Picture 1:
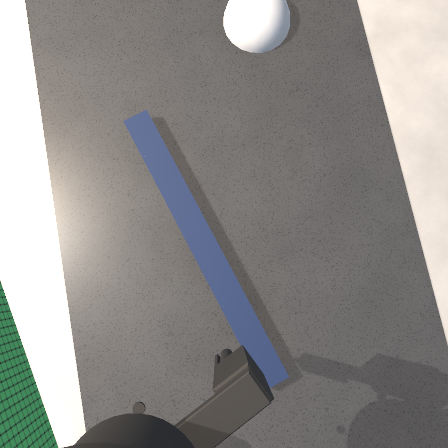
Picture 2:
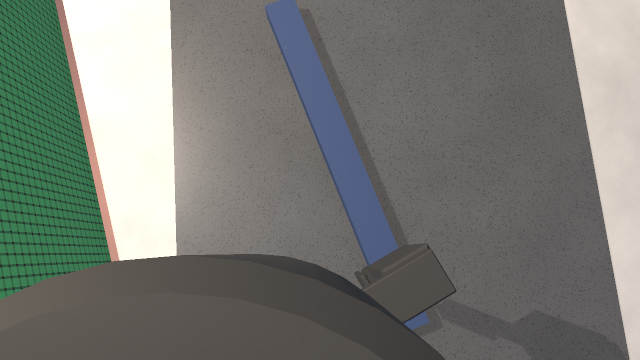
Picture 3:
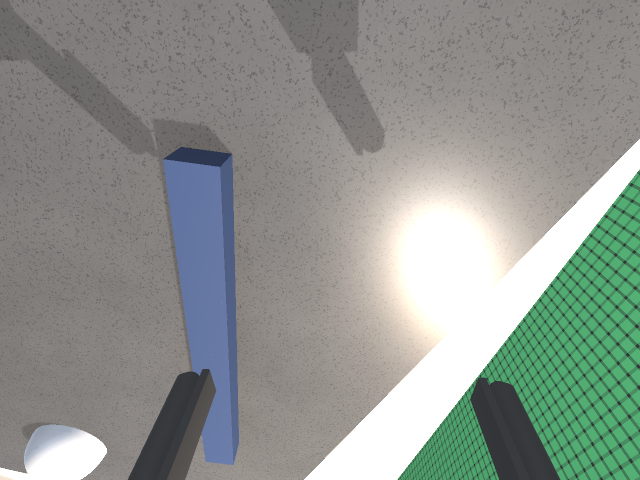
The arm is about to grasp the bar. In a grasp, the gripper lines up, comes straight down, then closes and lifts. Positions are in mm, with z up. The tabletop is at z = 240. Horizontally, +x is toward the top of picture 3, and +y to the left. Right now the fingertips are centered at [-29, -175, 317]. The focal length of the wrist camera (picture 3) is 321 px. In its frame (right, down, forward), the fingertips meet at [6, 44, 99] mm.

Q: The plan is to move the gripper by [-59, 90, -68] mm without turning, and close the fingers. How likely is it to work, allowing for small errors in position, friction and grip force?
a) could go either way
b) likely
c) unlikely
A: b

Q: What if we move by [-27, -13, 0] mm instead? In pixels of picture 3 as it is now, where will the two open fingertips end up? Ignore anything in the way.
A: [261, 426] and [491, 436]

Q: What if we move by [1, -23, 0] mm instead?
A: [286, 380] and [554, 388]

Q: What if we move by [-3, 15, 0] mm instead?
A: [169, 383] and [420, 392]

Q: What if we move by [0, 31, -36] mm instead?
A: [167, 298] and [361, 301]
